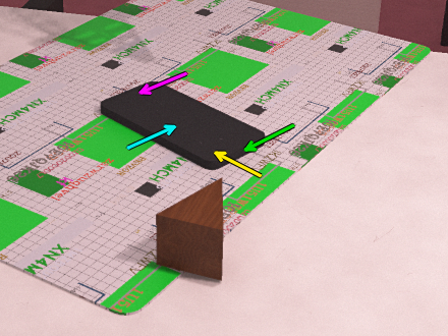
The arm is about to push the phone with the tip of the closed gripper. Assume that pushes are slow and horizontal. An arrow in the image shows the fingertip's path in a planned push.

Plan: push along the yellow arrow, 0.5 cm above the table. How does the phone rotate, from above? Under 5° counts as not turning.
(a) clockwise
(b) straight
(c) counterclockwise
b
